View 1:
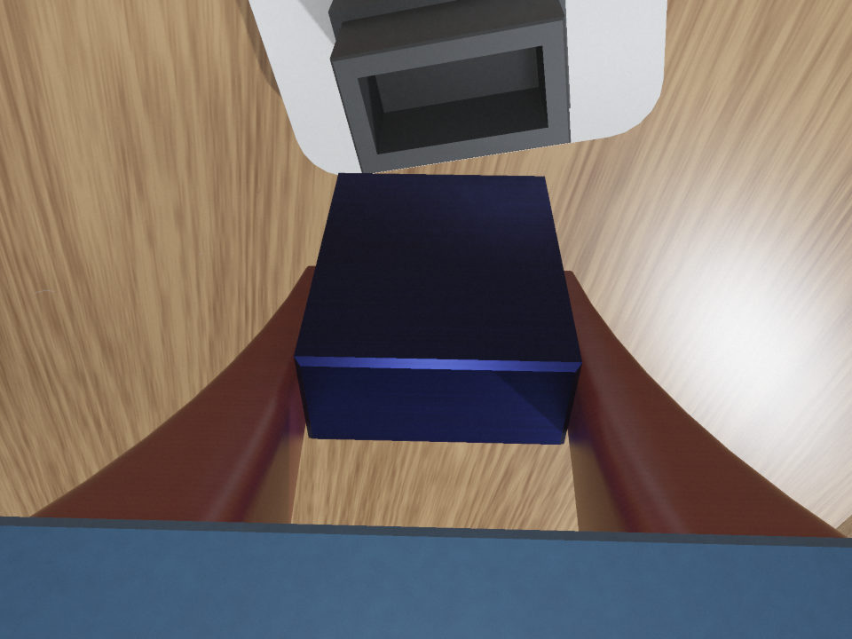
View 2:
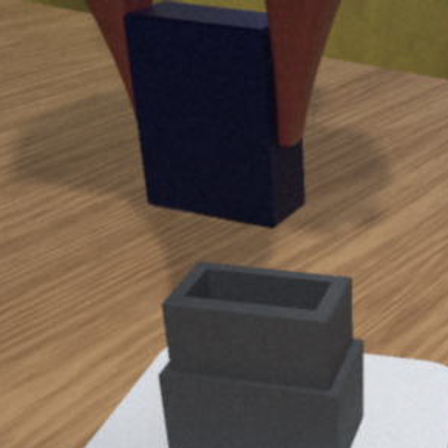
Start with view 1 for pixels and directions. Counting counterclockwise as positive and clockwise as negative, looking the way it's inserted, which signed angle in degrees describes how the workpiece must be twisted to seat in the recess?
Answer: 11°

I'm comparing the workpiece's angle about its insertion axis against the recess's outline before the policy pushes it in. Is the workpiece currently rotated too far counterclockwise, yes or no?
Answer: No.

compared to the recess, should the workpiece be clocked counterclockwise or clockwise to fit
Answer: counterclockwise

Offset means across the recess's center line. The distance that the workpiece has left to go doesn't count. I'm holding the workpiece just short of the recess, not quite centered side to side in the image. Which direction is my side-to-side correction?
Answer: Rightward.

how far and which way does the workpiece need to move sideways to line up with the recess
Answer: 2 mm right

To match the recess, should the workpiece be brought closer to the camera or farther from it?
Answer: Closer
